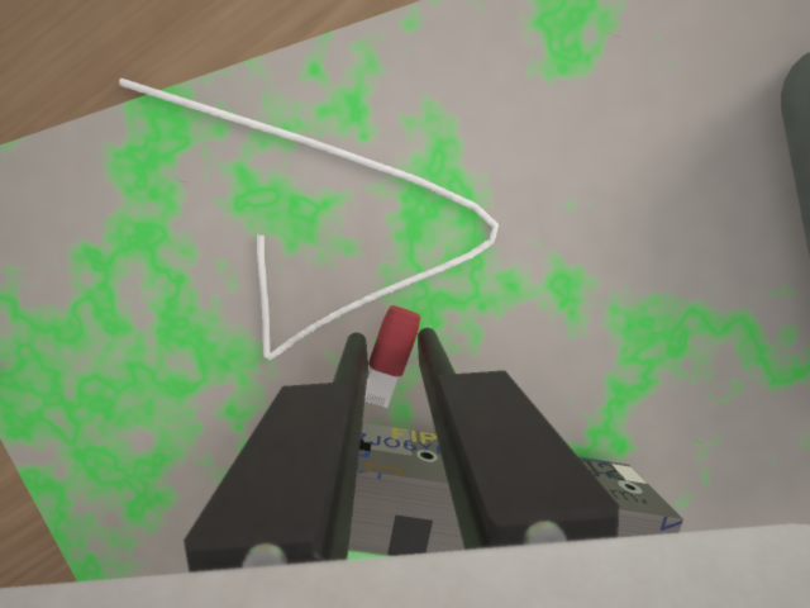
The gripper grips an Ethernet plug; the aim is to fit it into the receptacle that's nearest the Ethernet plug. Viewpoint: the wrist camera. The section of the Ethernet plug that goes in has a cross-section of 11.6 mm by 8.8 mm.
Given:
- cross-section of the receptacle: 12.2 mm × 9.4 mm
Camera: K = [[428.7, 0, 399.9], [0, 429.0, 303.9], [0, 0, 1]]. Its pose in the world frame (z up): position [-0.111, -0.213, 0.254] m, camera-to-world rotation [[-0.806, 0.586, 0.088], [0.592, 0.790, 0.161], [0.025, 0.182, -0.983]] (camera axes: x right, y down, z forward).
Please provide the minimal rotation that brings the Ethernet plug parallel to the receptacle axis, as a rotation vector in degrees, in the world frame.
[2, -2, 8]
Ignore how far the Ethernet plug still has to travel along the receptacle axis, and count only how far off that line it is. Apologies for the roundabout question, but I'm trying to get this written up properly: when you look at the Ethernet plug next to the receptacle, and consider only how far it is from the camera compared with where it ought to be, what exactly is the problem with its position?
It's too far from the camera
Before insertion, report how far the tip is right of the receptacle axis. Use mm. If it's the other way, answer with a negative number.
4.0
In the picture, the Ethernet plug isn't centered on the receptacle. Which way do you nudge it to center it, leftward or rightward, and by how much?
Leftward, 4.0 mm
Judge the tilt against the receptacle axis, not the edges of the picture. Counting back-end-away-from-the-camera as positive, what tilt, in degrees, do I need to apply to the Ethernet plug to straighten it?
2 degrees
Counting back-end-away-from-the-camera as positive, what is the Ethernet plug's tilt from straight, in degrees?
-2 degrees
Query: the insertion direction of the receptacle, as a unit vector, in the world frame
[0.73, 0.69, 0.00]
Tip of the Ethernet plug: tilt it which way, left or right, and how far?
8° to the right
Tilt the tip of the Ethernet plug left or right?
Right
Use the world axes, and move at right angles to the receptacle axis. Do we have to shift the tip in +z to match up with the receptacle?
yes
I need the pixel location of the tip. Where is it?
(374, 400)
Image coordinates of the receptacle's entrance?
(356, 444)
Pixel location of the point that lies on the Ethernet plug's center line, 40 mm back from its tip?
(404, 313)
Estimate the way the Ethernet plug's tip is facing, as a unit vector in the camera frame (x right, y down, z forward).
[-0.32, 0.92, 0.21]
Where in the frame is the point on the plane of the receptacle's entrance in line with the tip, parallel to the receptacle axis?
(366, 441)
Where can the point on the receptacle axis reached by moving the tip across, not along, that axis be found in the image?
(364, 403)
